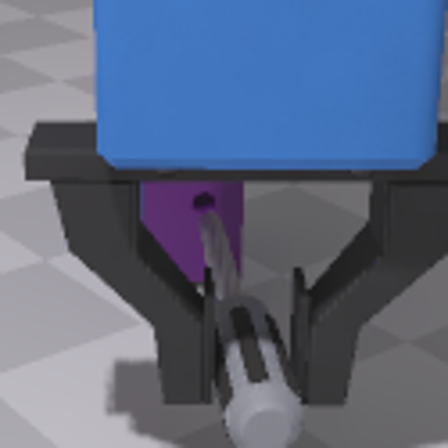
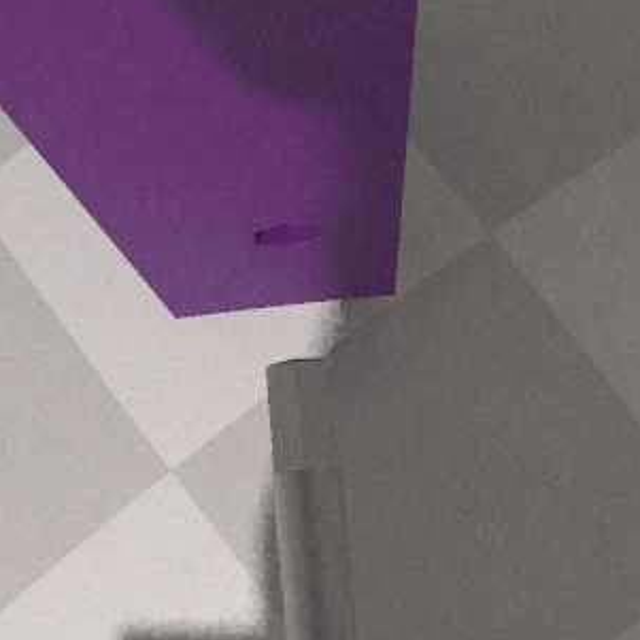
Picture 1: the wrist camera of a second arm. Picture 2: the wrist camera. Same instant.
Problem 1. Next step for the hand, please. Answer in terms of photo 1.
It's lined up and straight, so push it straight in.
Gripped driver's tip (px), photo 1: (209, 222)
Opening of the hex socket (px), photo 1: (204, 203)
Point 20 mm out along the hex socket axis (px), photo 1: (212, 233)
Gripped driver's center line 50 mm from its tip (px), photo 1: (234, 311)
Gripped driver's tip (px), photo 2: (296, 364)
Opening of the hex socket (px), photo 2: (286, 237)
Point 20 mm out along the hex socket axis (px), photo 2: (304, 445)
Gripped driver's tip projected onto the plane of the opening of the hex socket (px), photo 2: (286, 237)
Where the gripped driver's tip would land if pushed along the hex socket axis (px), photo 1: (204, 203)
